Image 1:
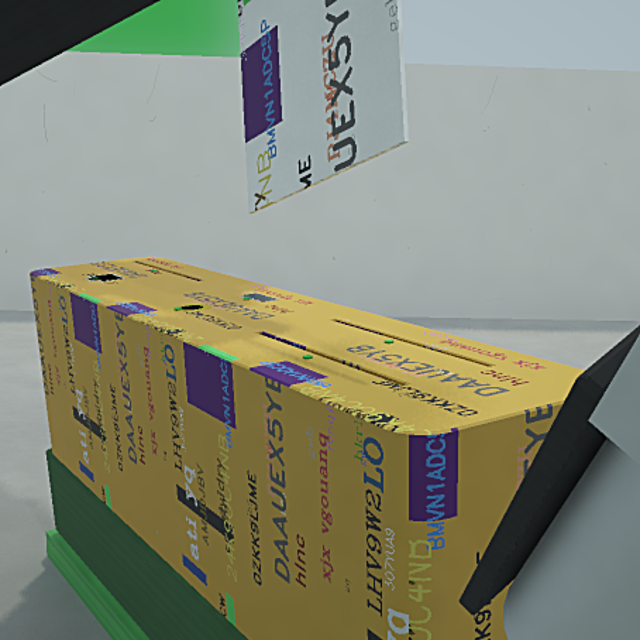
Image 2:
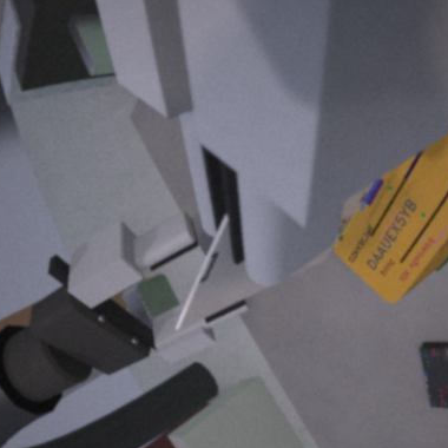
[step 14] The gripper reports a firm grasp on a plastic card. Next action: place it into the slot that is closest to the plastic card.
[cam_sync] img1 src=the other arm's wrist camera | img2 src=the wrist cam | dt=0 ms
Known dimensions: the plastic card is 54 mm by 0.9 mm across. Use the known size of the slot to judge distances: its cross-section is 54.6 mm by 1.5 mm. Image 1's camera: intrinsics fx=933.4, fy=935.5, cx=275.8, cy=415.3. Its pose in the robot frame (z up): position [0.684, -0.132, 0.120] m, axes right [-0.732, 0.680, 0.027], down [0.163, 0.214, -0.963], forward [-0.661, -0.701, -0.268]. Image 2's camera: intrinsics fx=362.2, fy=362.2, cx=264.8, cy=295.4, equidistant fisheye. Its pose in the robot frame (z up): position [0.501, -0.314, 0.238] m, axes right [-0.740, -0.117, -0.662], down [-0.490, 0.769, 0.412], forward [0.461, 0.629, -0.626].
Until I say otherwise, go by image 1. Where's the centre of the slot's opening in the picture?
(323, 355)
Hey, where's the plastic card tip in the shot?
(318, 182)
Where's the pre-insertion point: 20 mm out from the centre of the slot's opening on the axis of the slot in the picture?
(320, 255)
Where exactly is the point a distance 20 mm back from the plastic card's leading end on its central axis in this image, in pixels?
(312, 78)
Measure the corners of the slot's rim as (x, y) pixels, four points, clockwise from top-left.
(257, 333), (263, 332), (406, 382), (400, 384)
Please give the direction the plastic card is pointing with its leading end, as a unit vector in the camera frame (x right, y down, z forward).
[0.05, 1.00, -0.01]
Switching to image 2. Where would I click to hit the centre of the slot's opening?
(396, 193)
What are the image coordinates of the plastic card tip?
(359, 204)
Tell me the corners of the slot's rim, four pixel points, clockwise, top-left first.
(422, 144), (425, 146), (372, 235), (370, 234)
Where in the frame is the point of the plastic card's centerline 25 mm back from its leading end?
(337, 207)
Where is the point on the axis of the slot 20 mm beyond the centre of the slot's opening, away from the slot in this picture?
(375, 199)
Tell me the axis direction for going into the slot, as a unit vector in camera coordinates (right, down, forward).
[0.72, -0.36, 0.60]
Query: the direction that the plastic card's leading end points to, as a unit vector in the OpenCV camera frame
[0.51, -0.26, 0.82]
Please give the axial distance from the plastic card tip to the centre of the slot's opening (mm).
33.7
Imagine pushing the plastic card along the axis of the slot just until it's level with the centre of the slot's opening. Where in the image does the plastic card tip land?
(397, 192)
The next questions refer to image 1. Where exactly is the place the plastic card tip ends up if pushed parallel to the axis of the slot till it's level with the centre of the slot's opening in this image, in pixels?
(323, 354)
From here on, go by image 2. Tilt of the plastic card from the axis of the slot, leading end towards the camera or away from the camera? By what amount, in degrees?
18.2 deg away
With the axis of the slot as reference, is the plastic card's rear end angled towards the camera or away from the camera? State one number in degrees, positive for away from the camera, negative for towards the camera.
-18.2
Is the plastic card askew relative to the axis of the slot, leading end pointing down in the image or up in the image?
down
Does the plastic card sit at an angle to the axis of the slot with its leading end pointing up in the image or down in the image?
down
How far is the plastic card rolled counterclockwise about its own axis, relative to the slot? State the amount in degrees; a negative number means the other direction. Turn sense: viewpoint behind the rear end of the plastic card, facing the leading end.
+1.5
